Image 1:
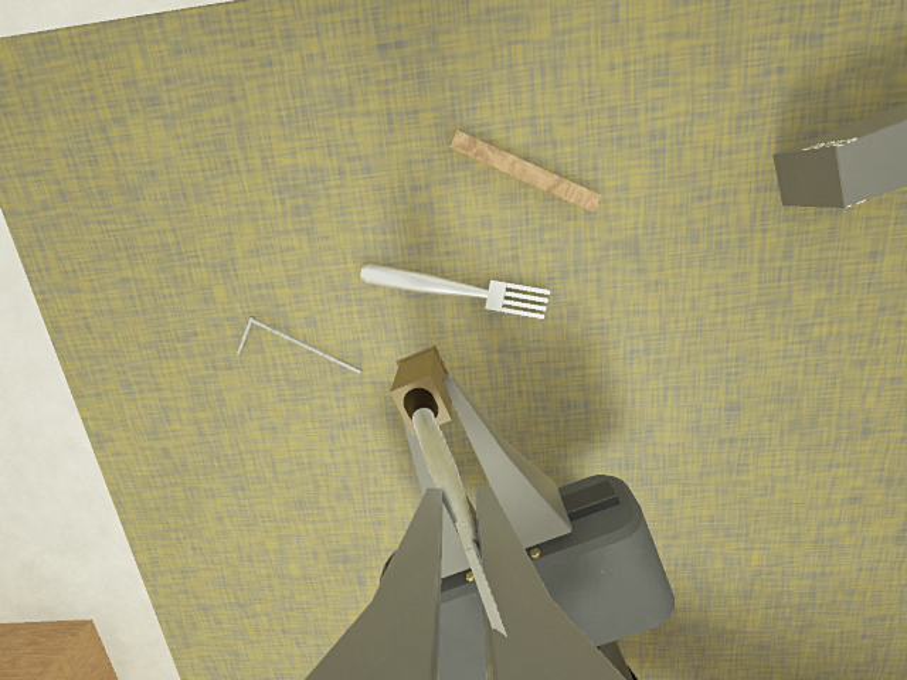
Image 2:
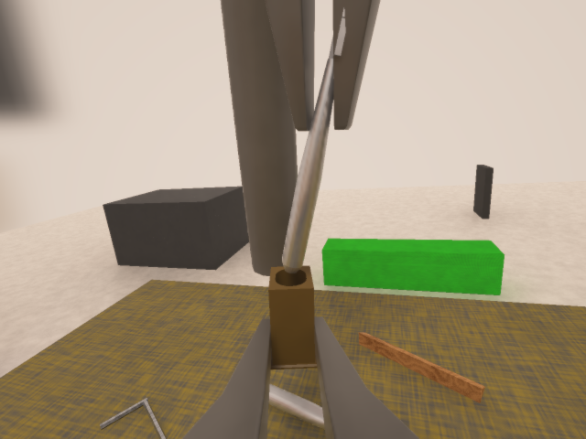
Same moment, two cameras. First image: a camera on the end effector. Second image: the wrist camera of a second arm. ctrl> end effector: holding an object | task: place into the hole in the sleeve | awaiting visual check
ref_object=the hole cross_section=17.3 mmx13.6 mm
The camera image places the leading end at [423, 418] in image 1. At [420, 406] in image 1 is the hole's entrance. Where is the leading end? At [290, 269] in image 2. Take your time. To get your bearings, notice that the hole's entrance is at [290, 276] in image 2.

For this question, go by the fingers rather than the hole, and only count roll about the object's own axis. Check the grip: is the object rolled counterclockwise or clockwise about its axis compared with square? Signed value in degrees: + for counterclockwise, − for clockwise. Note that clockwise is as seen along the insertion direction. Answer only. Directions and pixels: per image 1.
+23
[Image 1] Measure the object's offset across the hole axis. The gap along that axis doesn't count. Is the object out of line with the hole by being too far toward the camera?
No
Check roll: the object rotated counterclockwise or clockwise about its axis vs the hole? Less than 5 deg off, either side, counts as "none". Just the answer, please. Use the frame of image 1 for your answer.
none
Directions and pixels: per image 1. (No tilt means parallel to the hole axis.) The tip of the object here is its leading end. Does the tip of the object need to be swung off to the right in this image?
Yes.
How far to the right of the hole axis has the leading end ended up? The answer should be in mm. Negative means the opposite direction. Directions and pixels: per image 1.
+1.8
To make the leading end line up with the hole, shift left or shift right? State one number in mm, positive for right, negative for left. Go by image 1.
-1.8
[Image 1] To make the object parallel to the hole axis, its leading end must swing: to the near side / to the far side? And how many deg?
Near side, 4 deg
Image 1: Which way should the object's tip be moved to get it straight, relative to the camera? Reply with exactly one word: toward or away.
toward
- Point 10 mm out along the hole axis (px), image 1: [419, 416]
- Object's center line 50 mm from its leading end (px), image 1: [448, 482]
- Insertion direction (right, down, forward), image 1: [0.00, -0.28, 0.96]
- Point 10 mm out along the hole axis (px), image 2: [290, 255]
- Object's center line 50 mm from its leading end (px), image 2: [314, 151]
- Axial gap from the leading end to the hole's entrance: 5.2 mm
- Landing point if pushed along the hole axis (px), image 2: [291, 280]
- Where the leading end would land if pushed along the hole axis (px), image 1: [424, 412]
